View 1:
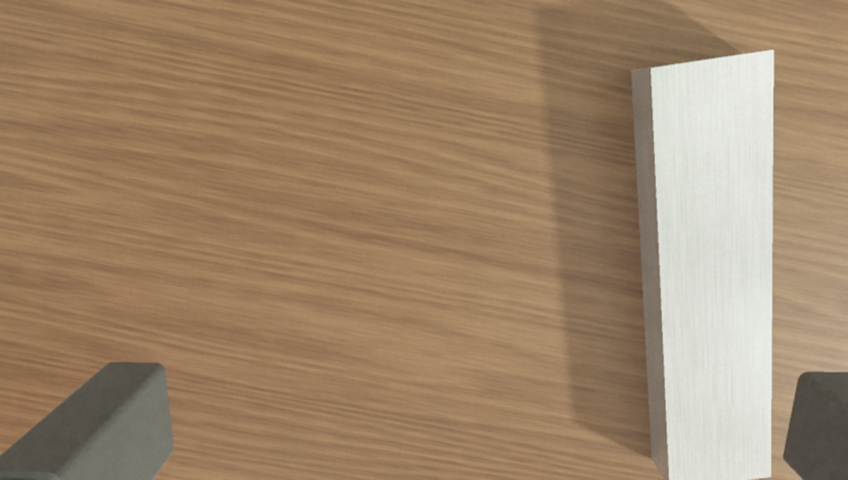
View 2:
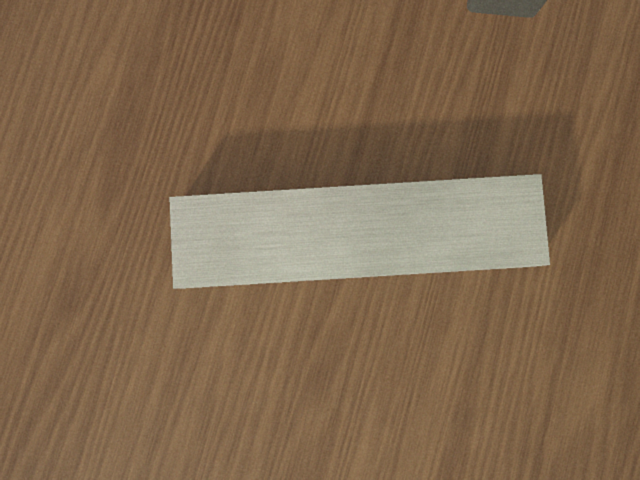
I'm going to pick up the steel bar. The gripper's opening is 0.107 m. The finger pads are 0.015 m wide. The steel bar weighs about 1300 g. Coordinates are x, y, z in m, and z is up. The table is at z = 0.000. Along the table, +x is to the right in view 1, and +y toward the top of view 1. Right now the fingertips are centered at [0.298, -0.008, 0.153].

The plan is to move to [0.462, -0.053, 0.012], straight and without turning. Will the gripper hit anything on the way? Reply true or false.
true

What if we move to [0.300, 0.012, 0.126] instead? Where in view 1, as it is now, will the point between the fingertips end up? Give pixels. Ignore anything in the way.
[479, 260]

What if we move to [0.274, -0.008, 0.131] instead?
[358, 355]

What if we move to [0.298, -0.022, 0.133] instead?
[469, 422]

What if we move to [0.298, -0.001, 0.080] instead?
[458, 256]

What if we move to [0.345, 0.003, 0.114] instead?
[668, 283]
